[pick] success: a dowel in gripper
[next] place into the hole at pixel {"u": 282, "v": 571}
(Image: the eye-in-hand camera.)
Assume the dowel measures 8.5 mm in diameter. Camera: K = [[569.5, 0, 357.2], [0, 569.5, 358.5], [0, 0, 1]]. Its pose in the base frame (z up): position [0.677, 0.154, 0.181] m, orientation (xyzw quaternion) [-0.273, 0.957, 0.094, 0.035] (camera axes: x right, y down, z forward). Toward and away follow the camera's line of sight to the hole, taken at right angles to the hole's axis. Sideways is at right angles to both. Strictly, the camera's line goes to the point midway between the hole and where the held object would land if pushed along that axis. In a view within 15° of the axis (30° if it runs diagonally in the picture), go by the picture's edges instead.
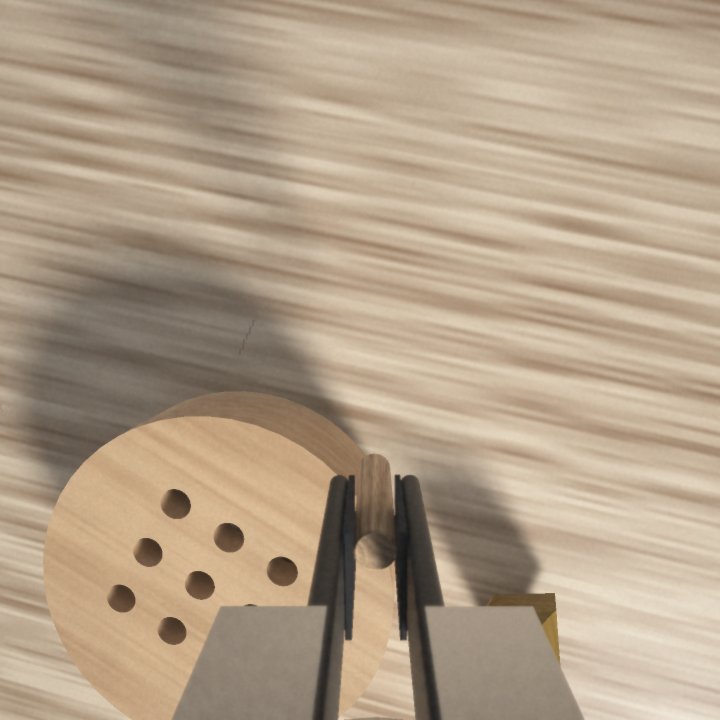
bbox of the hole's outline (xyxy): [266, 556, 297, 586]
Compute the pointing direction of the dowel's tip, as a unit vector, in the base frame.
[0.09, 0.03, -1.00]
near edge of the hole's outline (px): x=287, y=557
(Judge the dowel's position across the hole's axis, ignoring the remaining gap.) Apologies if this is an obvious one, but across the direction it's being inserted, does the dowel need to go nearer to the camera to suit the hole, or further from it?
further
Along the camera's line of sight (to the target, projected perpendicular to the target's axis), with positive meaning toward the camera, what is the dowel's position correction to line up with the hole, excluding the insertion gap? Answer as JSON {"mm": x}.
{"mm": -41}
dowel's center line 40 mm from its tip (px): x=375, y=542
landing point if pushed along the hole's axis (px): x=375, y=463
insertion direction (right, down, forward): [0.12, -0.16, 0.98]
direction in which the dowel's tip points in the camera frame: [0.03, -0.18, 0.98]
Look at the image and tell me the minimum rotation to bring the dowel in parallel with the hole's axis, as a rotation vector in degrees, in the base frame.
[-2, 5, 0]
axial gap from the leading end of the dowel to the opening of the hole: 3 mm
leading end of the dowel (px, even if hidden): x=374, y=468
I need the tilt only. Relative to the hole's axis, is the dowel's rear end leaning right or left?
right
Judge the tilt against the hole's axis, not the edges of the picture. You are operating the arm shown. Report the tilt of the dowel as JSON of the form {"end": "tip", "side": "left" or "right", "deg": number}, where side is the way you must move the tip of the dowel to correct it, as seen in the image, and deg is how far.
{"end": "tip", "side": "right", "deg": 5}
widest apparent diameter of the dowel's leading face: 28 px
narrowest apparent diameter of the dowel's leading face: 27 px
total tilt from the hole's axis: 5°
